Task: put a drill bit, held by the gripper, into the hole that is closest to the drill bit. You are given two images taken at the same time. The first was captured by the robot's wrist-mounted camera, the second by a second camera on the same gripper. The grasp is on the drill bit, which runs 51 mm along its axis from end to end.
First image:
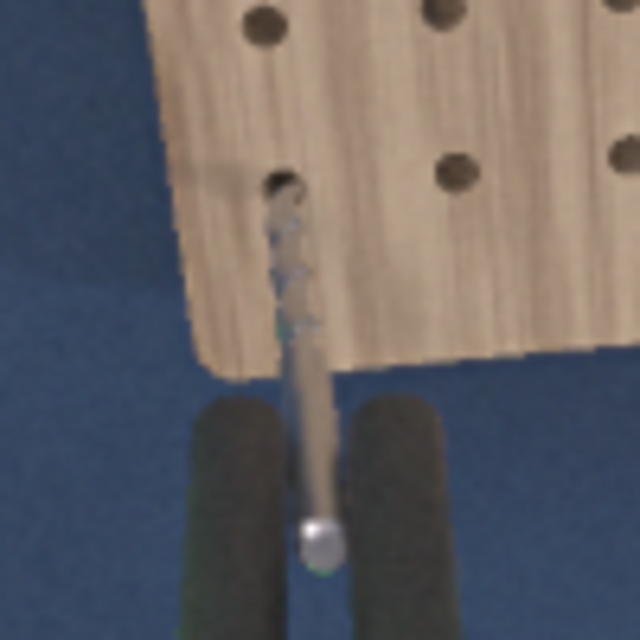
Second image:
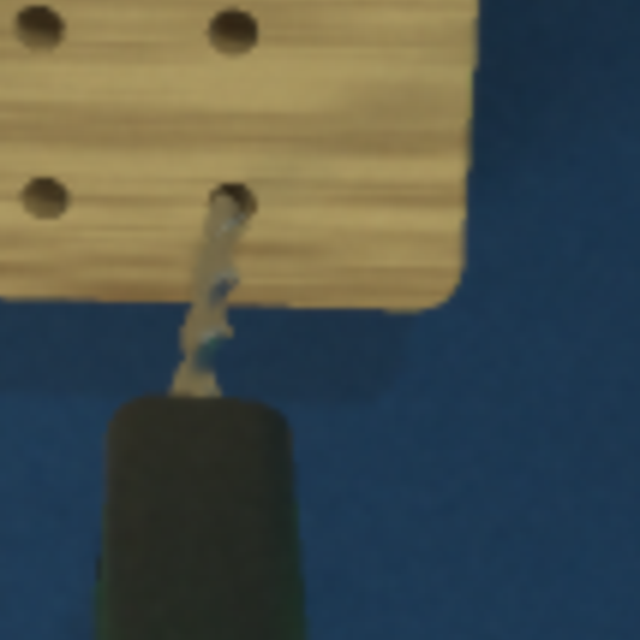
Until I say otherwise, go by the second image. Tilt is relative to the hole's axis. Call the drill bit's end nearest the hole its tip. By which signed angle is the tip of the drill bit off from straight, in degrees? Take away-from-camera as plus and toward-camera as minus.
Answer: +3°

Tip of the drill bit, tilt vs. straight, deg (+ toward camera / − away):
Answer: -3°

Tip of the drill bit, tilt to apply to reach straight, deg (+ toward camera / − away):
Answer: 3°
